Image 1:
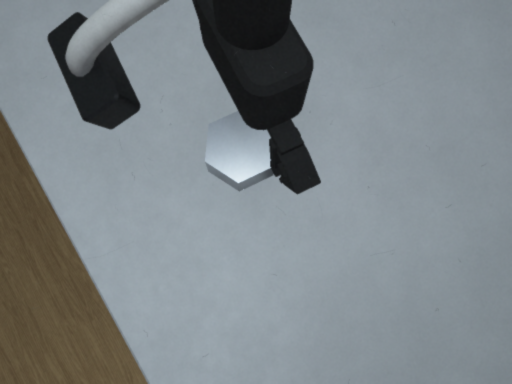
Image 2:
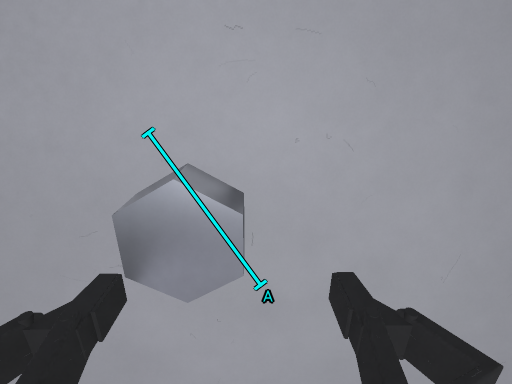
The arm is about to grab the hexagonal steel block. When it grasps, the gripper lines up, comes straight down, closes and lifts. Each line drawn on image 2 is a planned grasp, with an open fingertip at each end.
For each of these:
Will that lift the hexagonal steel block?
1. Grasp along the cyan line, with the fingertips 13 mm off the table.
Yes.
